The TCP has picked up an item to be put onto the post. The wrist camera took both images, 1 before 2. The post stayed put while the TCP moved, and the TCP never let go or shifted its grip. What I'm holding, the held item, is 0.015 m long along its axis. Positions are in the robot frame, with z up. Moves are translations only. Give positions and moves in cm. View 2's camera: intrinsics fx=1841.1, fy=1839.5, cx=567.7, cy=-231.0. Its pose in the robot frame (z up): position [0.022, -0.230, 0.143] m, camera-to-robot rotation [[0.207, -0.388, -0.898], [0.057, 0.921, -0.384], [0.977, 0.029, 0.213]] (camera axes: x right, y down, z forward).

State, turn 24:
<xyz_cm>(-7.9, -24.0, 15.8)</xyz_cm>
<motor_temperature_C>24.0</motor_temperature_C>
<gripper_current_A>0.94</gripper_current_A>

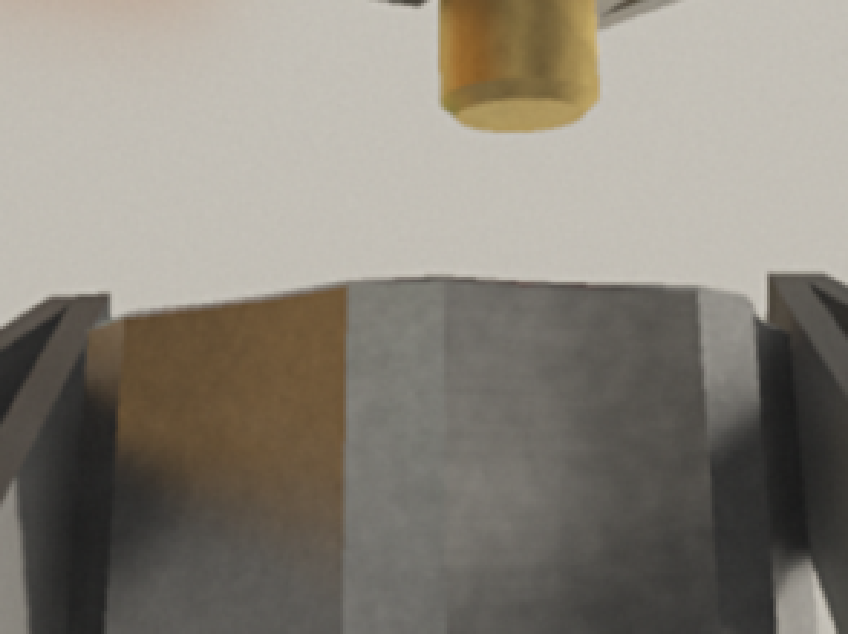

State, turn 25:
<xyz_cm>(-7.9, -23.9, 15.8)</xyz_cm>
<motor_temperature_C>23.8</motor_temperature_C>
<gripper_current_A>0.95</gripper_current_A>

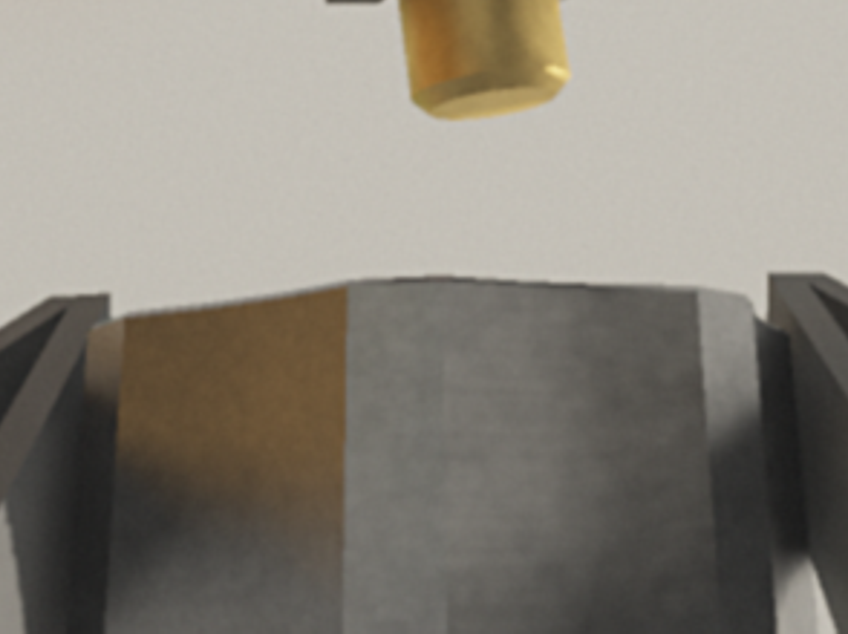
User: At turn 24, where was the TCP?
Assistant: (-7.9, -24.0, 15.8)
